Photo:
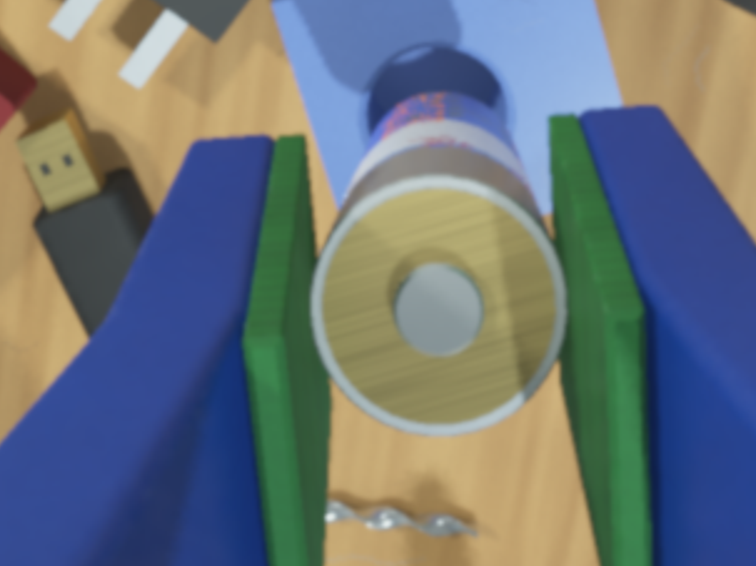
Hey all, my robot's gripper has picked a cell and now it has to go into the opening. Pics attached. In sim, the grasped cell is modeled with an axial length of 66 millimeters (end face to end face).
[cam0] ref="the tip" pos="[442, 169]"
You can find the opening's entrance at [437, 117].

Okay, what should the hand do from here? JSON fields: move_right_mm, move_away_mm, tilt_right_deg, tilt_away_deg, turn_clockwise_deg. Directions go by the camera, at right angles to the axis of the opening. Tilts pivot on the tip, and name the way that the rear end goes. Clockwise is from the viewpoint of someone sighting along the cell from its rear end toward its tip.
{"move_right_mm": 0.0, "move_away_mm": 0.2, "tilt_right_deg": 1, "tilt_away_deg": 13, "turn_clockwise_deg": 0}
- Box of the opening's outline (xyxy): [366, 49, 508, 185]
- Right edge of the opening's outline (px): [508, 111]
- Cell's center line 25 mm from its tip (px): [441, 206]
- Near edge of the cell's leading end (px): [435, 92]
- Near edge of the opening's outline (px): [431, 49]
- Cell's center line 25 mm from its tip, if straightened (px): [450, 262]
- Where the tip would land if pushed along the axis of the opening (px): [437, 116]
